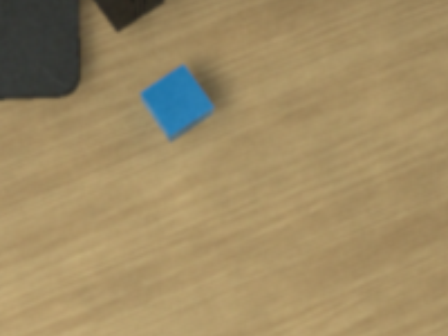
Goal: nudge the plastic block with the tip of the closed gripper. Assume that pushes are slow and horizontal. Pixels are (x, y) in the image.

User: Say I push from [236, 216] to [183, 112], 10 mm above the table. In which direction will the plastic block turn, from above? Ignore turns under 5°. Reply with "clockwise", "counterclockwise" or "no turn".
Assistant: no turn
